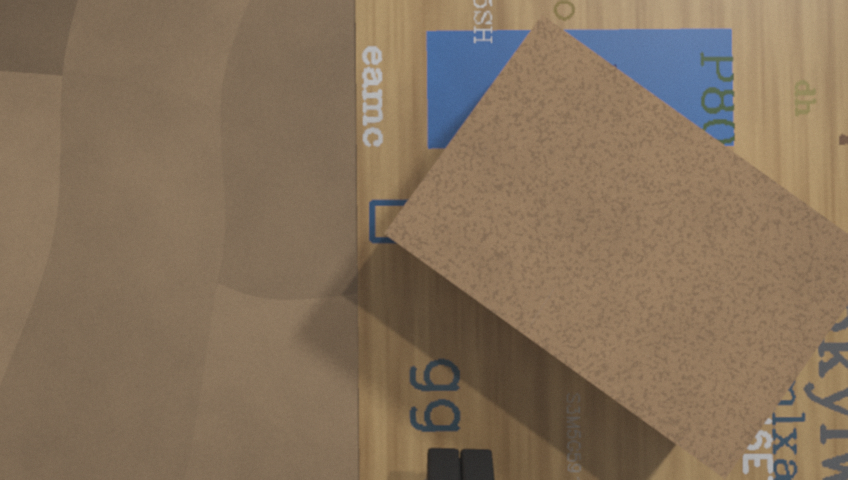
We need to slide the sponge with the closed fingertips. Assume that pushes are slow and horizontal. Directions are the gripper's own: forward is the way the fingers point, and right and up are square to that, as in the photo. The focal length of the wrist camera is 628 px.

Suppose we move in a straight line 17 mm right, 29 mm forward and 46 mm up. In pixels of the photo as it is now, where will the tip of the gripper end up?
(537, 240)

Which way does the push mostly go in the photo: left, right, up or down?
up

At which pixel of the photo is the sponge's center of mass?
(614, 246)

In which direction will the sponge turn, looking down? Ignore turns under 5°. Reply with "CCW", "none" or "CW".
CW

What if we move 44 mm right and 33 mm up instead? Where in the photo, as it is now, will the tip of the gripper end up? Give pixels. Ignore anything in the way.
(680, 374)
